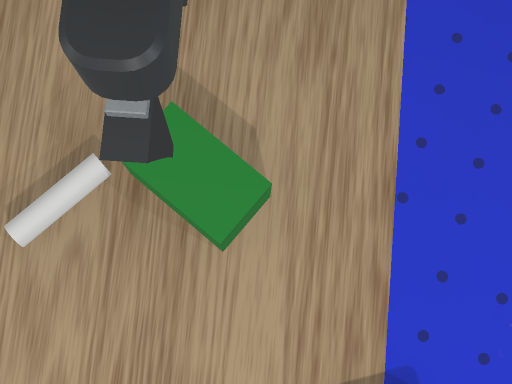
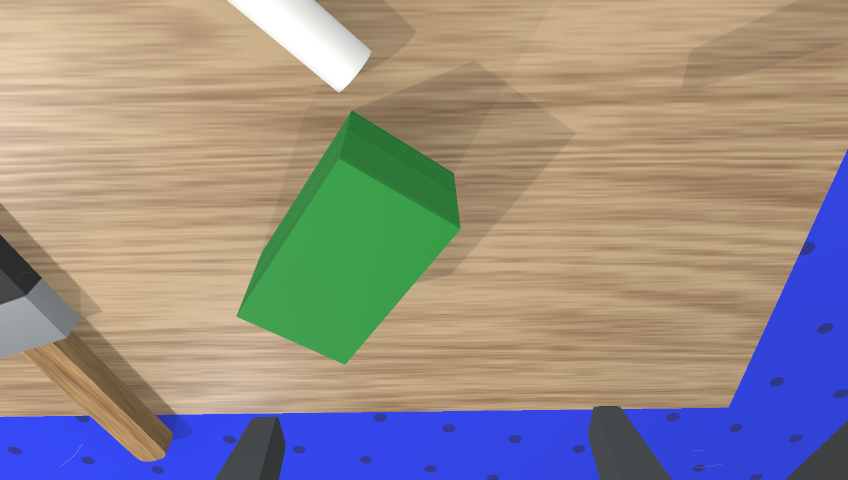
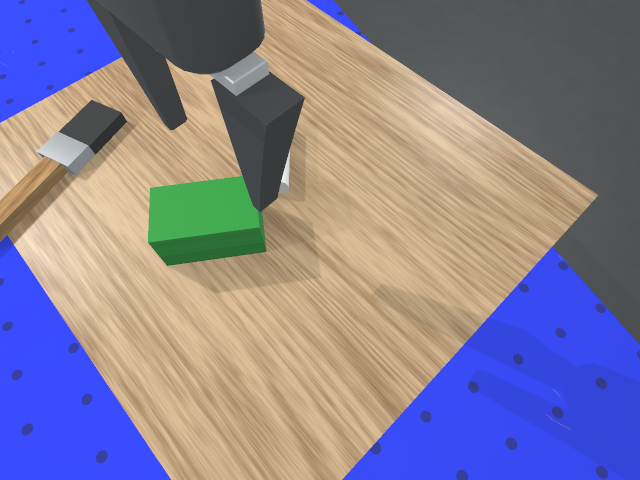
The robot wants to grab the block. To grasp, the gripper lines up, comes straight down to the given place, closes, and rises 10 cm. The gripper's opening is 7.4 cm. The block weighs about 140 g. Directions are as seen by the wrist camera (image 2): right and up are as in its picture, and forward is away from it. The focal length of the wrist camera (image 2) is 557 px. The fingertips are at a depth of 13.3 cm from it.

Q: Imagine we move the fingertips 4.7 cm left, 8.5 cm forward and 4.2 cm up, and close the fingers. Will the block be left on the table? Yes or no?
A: Yes
